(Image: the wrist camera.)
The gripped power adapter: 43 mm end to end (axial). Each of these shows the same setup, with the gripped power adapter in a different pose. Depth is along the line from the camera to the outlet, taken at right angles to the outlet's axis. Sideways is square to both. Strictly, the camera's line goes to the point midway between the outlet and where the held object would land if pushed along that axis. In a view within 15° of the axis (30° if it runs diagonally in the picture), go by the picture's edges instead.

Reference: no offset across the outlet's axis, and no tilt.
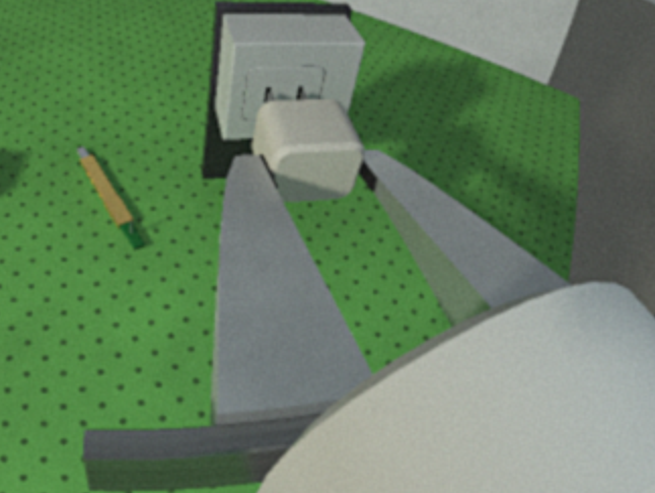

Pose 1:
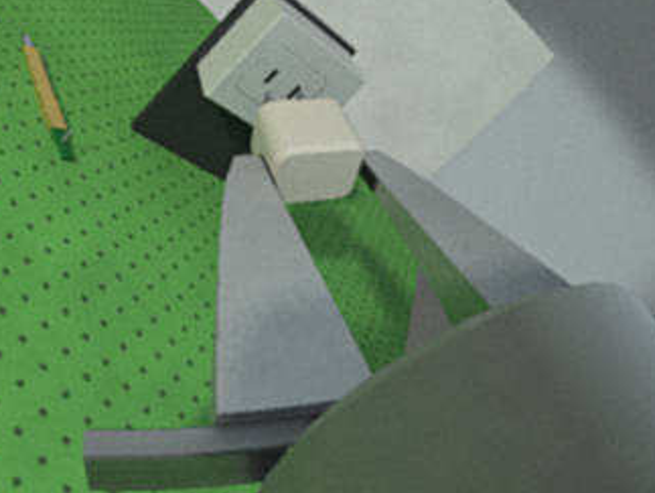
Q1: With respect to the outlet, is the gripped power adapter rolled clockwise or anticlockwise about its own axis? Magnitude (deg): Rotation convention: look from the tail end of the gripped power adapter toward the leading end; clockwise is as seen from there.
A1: 36.5° anticlockwise
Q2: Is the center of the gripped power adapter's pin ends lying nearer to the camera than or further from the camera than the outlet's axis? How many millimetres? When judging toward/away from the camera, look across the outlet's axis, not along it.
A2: 0.0 mm
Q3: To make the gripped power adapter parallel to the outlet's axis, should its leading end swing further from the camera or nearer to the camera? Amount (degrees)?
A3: 1.8° further
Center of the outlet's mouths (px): (282, 84)

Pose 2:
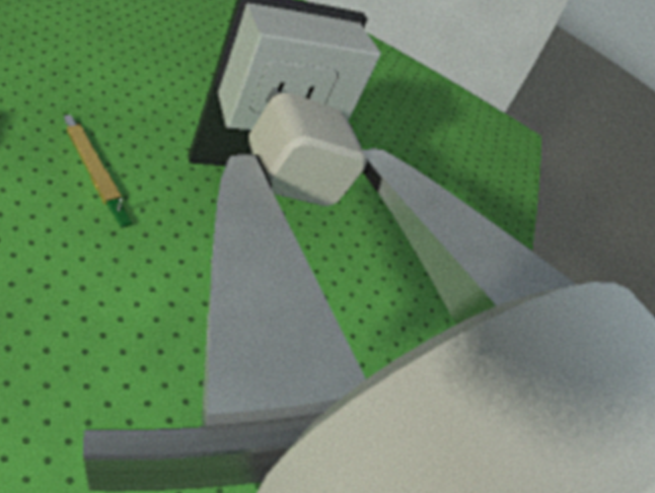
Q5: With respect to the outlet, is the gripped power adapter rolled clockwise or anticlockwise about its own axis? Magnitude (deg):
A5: 11.1° clockwise
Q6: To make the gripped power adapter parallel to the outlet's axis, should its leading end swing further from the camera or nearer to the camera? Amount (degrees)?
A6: 3.0° nearer
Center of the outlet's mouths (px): (294, 91)

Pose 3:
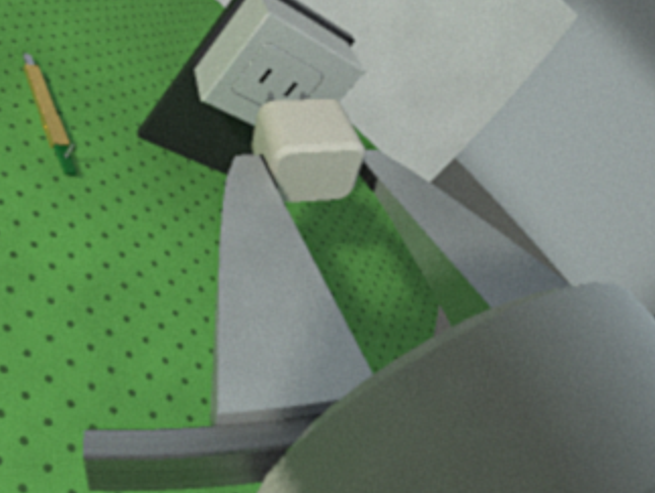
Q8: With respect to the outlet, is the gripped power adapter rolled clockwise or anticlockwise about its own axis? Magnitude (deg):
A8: 30.1° anticlockwise
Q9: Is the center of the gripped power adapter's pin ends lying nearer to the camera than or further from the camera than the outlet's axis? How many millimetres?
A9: 2.6 mm further
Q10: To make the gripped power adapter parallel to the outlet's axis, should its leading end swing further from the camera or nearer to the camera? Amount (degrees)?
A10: 0.0°
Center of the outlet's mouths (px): (278, 82)

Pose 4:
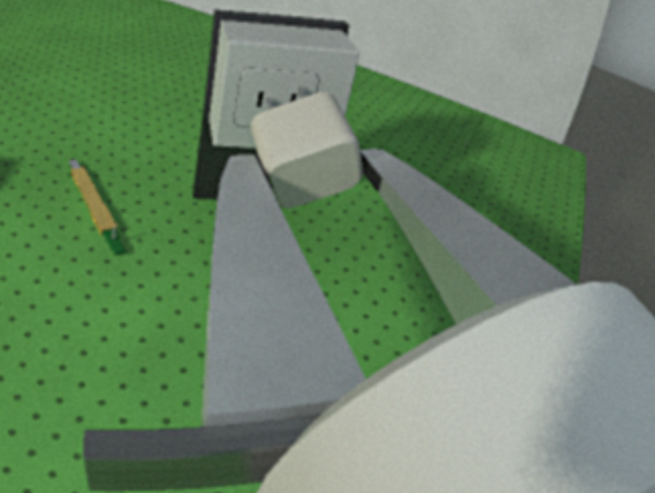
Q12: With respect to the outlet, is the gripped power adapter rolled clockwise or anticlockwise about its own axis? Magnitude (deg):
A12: 25.1° anticlockwise
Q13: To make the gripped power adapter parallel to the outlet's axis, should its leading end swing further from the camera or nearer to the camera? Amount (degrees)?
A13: 9.4° further
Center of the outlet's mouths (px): (276, 100)

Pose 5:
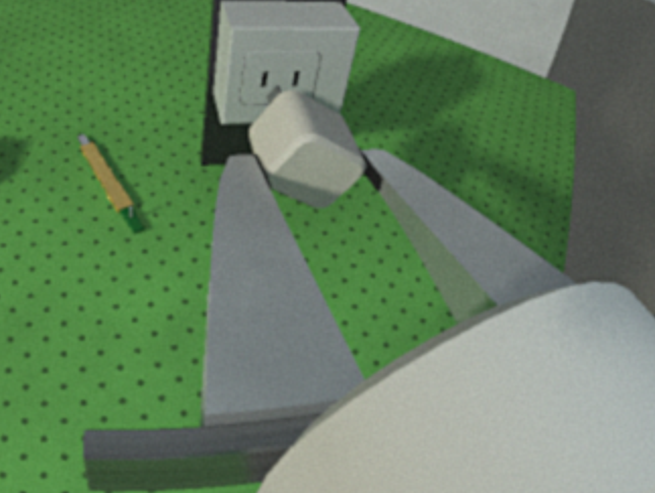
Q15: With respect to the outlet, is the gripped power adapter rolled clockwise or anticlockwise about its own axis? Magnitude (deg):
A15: 31.0° clockwise
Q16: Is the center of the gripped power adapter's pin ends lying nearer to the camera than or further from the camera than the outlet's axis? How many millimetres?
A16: 2.2 mm further
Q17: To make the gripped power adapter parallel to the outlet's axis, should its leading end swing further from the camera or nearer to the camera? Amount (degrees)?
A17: 0.0°
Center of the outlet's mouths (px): (280, 78)

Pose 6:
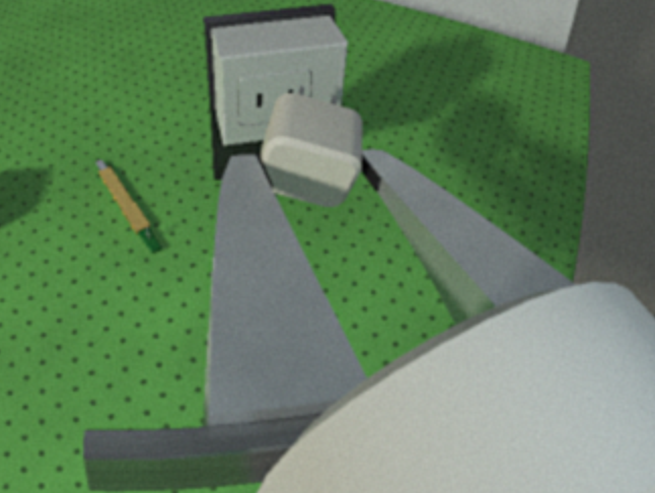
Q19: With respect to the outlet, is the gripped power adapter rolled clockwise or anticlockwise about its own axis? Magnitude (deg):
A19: 13.1° clockwise
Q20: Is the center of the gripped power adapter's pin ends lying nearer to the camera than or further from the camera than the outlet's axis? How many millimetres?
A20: 3.1 mm nearer
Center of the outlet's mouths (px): (275, 98)
